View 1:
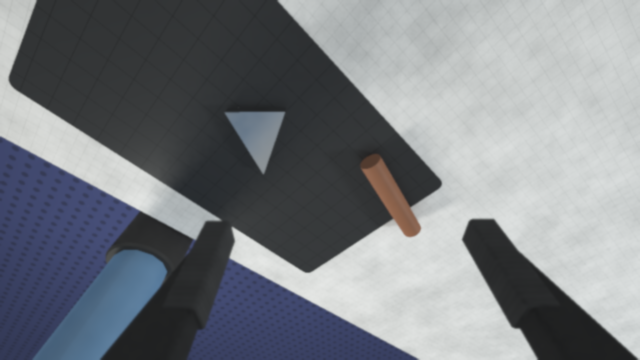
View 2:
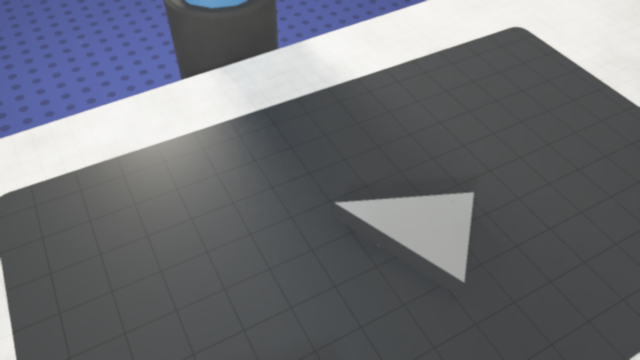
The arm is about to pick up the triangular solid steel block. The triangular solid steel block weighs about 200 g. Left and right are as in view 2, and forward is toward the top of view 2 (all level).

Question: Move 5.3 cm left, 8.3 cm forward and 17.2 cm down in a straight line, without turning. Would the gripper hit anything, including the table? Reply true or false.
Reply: false
